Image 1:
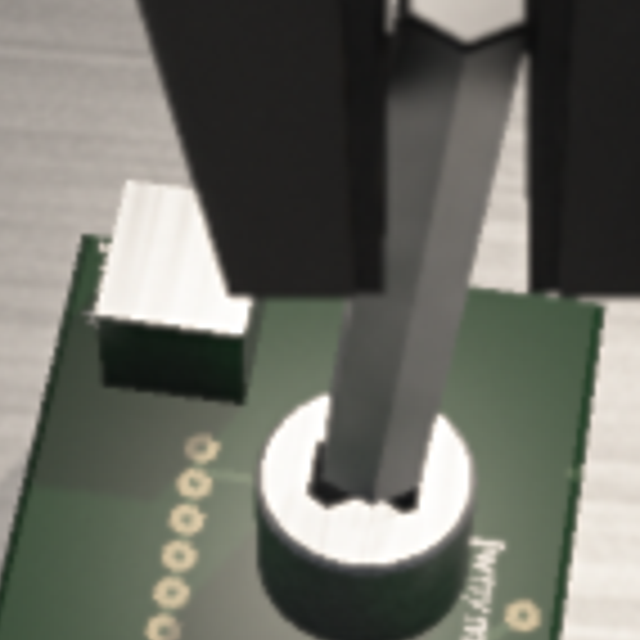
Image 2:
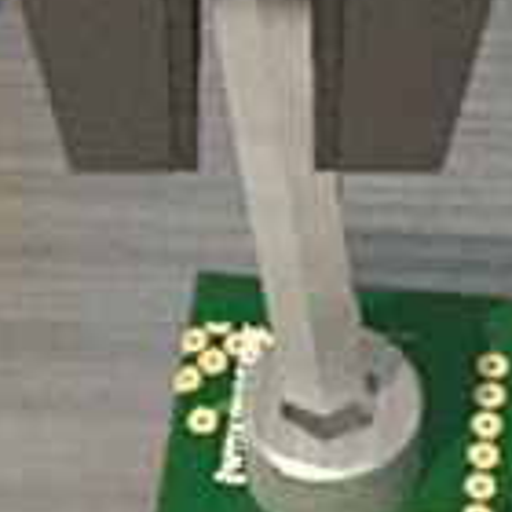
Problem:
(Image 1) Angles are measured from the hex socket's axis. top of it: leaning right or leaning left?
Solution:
right
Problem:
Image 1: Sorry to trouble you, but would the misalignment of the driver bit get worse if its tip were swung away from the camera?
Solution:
Yes
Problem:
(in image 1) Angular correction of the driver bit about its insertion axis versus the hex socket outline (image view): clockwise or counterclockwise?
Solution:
clockwise
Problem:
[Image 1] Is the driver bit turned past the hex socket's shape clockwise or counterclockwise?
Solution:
counterclockwise
